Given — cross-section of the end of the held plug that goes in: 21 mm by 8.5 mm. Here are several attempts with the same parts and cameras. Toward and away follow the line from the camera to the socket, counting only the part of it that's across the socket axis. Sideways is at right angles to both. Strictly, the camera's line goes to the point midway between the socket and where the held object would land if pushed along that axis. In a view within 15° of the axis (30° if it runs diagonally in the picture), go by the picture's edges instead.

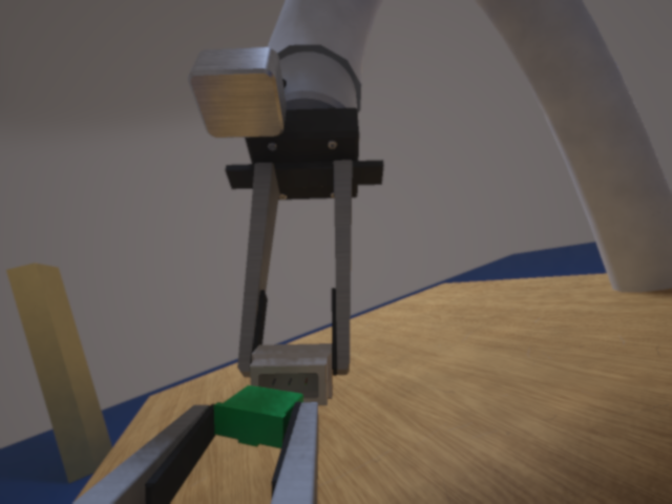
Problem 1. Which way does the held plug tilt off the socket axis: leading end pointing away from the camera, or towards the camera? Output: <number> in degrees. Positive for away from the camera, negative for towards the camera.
-7
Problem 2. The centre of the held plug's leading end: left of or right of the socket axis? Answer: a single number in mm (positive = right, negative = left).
-2.5
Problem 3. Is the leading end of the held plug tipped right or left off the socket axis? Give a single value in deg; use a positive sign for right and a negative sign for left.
15
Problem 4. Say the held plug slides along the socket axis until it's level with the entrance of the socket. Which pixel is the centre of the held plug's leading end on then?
[279, 389]
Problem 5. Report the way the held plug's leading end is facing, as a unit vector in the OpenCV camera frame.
[0.30, -0.02, 0.96]
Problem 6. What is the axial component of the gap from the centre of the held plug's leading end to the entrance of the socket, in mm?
9.8 mm

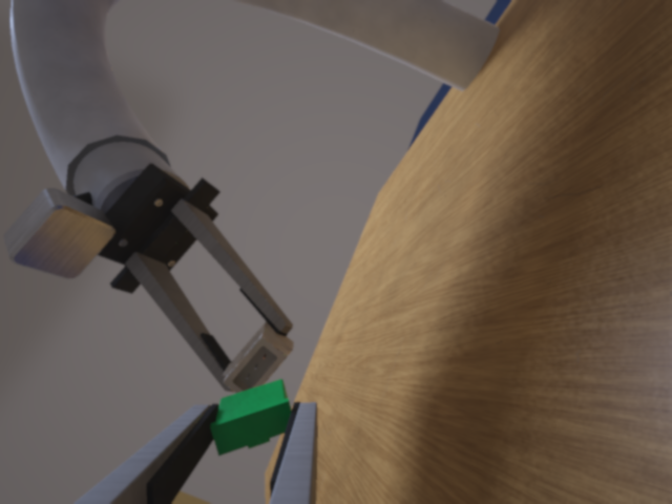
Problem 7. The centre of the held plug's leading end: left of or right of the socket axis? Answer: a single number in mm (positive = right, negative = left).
3.9
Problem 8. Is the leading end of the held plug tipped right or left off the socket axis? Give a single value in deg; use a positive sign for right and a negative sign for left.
-8
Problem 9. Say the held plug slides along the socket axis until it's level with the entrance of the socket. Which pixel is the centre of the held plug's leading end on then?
[269, 355]
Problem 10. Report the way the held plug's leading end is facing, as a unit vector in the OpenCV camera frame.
[-0.21, -0.07, 0.97]
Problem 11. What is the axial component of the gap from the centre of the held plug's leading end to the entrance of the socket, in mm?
44.8 mm

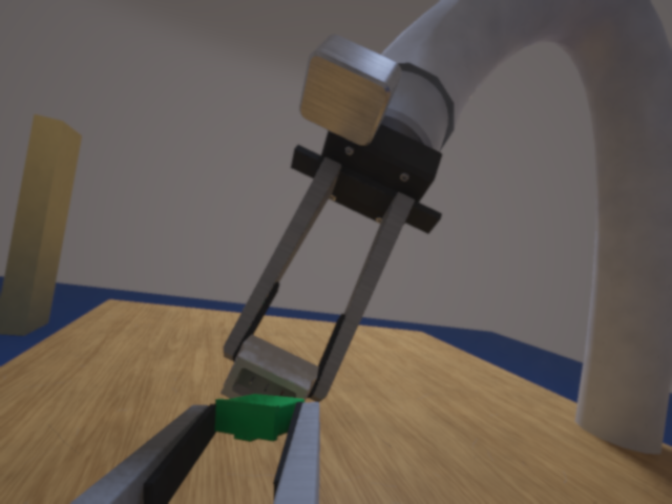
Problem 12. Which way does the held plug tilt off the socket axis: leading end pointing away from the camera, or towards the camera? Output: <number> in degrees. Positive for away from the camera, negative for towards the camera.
2
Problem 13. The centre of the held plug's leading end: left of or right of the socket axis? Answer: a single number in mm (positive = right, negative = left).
6.8
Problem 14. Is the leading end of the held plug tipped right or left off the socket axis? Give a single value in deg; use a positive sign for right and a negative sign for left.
30
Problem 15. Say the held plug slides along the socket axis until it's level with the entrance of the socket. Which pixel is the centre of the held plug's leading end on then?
[281, 399]
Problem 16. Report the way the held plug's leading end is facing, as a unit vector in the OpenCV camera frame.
[0.46, 0.22, 0.86]
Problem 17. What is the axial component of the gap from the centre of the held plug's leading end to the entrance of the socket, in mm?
7.6 mm

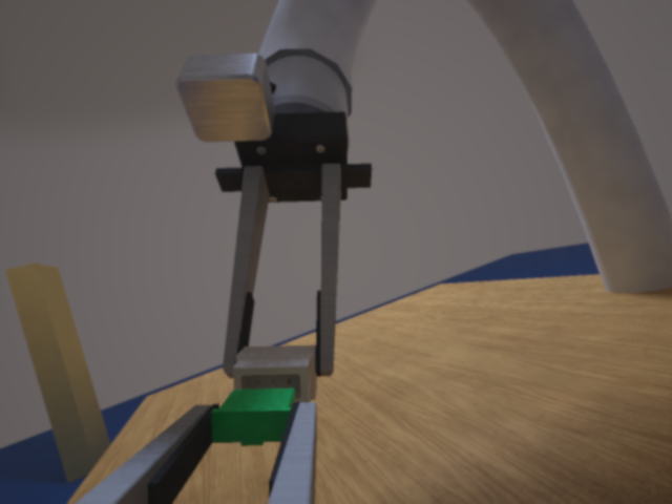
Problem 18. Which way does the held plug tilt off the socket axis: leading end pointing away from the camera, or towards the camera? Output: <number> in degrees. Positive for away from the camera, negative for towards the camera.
0
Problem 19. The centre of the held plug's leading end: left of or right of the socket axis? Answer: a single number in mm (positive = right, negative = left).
0.0
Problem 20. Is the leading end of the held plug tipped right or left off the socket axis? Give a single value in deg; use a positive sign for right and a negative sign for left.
0
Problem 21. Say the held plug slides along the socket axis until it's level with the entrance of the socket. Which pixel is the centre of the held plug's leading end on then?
[270, 387]
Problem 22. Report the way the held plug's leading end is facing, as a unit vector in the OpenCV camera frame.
[0.01, -0.01, 1.00]
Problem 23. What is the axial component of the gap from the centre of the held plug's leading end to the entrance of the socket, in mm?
11.8 mm

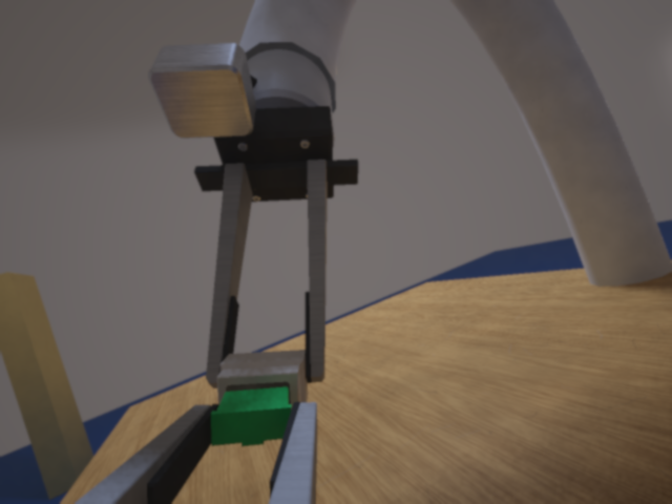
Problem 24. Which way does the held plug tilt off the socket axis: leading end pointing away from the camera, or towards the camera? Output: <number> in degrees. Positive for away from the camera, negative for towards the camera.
3
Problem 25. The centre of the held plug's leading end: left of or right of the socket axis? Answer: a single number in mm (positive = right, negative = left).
0.3
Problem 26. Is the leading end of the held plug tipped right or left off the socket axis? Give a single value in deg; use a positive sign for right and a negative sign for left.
-6
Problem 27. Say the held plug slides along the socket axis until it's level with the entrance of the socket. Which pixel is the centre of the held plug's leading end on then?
[258, 397]
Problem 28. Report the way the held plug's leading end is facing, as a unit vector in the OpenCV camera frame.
[-0.14, 0.00, 0.99]
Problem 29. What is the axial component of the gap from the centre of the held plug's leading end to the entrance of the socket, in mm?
3.1 mm
